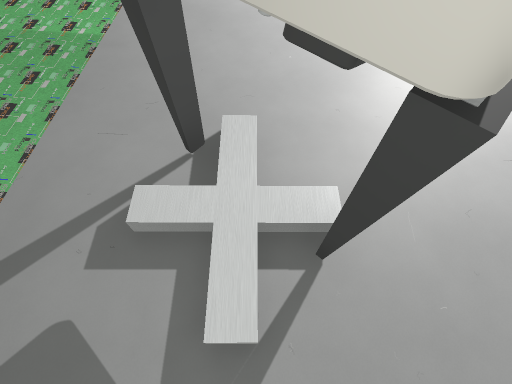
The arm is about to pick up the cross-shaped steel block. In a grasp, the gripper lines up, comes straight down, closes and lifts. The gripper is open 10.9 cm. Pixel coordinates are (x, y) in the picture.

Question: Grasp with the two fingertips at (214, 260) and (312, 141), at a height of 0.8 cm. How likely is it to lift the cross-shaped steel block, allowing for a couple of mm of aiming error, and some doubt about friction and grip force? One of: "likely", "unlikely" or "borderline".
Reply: unlikely
